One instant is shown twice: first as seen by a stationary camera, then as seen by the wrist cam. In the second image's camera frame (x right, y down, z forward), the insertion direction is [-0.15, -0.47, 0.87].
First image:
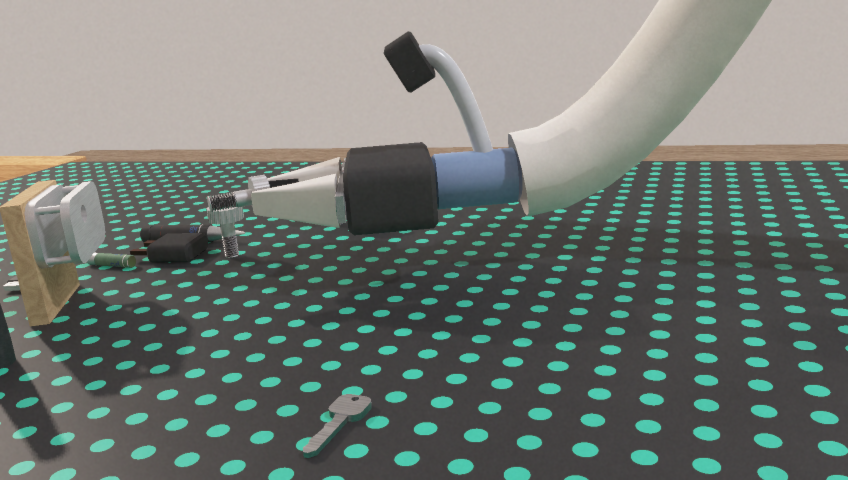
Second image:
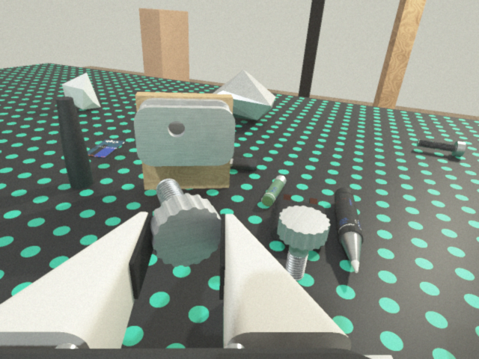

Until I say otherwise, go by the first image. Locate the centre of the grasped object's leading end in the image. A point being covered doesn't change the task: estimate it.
[208, 204]

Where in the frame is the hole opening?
[83, 213]

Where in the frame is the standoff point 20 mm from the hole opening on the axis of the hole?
[113, 210]

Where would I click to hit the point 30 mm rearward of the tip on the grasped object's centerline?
[250, 197]

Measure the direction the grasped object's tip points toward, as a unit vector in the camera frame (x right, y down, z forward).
[-0.91, 0.19, -0.36]

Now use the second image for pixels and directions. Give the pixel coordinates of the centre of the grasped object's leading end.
[167, 188]

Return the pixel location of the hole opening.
[176, 129]

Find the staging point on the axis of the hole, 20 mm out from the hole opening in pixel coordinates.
[175, 138]

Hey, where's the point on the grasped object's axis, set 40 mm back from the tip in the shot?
[188, 234]

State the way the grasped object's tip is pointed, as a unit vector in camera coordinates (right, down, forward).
[-0.39, -0.45, 0.80]

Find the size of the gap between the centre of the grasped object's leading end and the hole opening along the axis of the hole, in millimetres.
85.4 mm

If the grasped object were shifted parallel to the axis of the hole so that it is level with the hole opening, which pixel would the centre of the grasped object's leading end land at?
[173, 132]

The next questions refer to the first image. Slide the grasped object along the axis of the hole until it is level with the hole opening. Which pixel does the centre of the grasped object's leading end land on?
[83, 218]

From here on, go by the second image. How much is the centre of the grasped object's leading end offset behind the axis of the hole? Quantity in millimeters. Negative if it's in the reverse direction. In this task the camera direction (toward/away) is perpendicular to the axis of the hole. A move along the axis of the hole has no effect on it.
2.9

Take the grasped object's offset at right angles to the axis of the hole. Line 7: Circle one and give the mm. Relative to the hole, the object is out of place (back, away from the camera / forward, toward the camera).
Back, away from the camera, 2.9 mm
